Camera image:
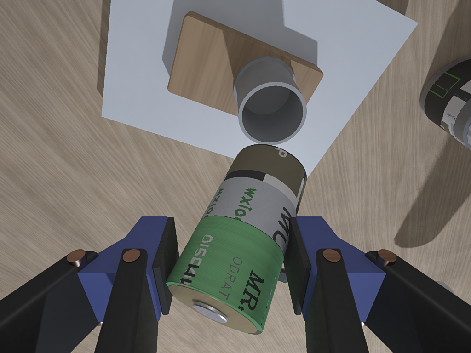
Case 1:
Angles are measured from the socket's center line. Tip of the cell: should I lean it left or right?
Left.
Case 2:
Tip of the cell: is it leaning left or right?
Right.
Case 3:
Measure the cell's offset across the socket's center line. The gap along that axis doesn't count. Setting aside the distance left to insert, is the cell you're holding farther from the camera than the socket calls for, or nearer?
Farther
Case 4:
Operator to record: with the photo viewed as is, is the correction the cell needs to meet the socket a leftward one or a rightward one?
Rightward
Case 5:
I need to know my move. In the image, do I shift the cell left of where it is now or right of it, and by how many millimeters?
Right of it, 7.6 mm
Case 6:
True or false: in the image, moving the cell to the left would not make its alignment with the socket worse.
False
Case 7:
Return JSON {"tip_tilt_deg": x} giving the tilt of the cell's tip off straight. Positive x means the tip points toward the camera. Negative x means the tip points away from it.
{"tip_tilt_deg": 4.2}
